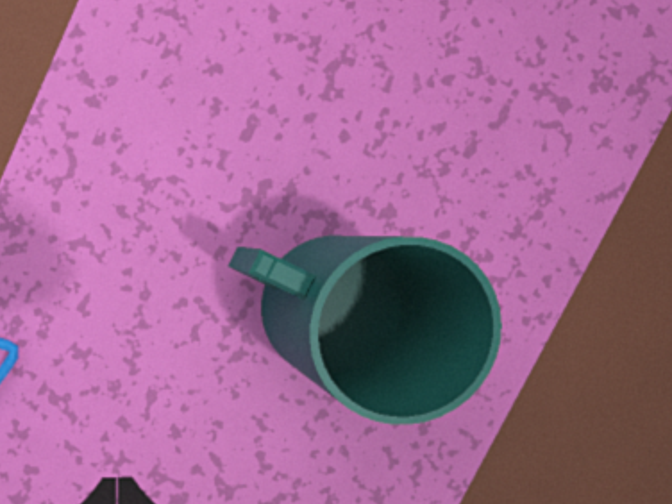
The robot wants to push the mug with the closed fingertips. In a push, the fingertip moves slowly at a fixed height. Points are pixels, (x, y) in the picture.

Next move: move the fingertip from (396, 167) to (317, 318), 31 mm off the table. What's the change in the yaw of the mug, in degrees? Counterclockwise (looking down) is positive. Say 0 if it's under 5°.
20
